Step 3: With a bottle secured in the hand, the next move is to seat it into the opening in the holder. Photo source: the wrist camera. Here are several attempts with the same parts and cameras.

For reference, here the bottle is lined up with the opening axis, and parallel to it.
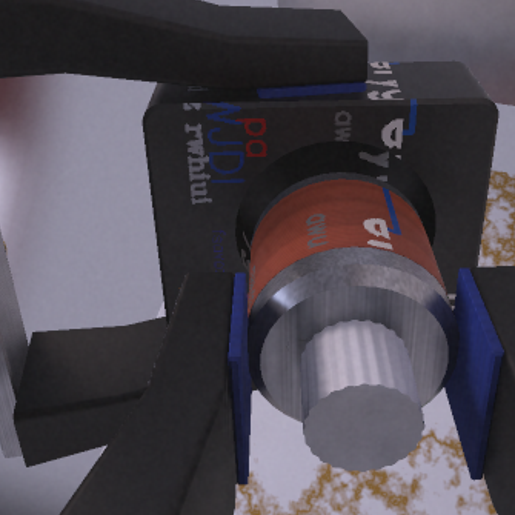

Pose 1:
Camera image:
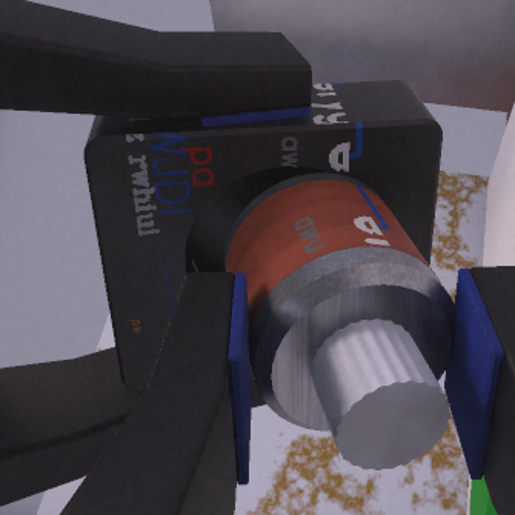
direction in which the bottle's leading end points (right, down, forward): [-0.22, -0.49, 0.84]
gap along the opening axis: 1.6 mm

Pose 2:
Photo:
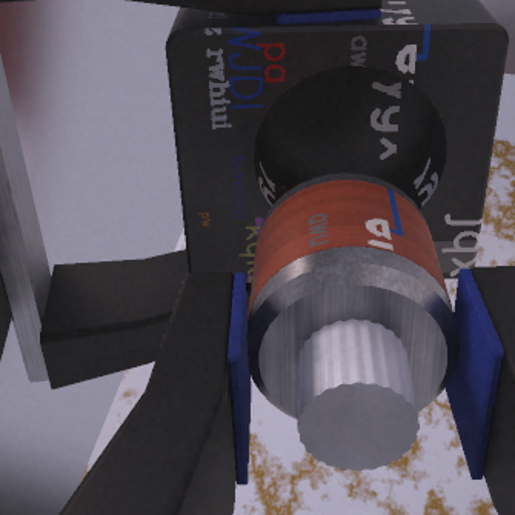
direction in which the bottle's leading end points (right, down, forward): [0.03, -0.49, 0.87]
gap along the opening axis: 15.1 mm

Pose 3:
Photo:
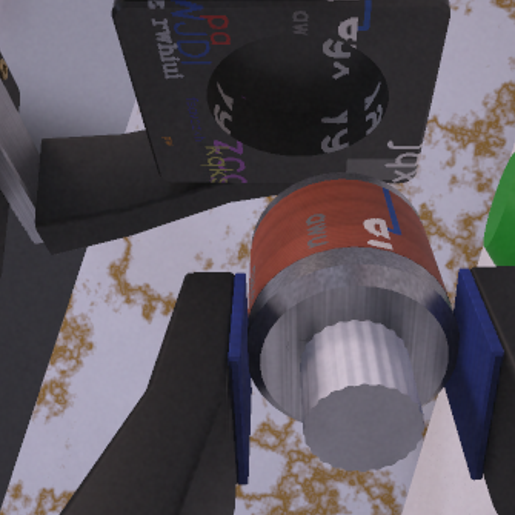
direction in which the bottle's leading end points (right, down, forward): [-0.01, -0.50, 0.87]
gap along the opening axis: 31.8 mm

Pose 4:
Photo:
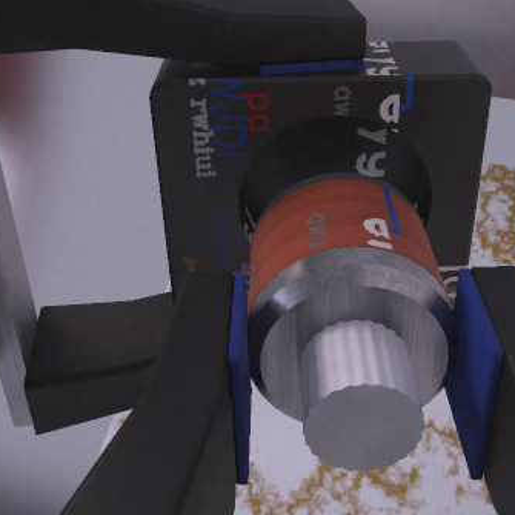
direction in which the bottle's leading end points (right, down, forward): [-0.01, -0.50, 0.87]
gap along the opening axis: 10.4 mm

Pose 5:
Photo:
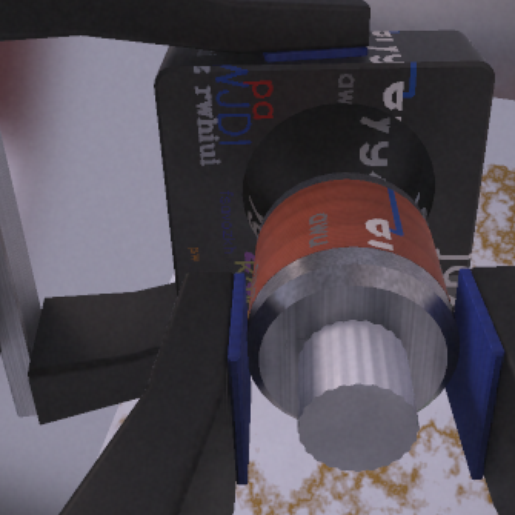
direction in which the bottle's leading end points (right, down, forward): [0.03, -0.50, 0.87]
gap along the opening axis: 11.8 mm

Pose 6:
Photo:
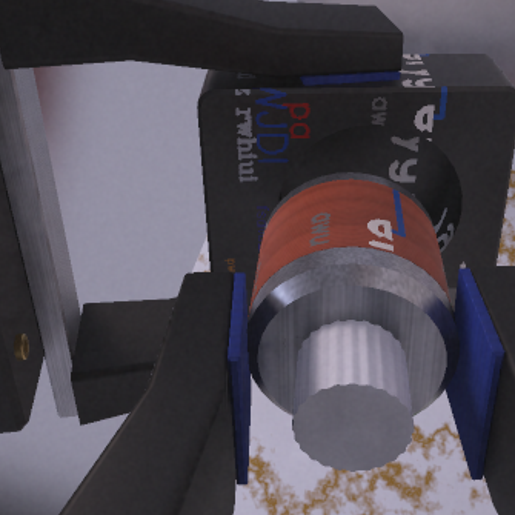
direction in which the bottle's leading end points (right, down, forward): [0.06, -0.50, 0.87]
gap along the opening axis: 16.0 mm

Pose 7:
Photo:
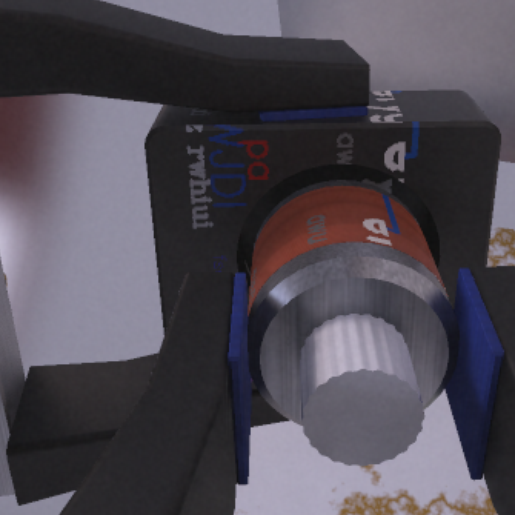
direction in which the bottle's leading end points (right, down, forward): [0.00, -0.42, 0.91]
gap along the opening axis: 0.2 mm
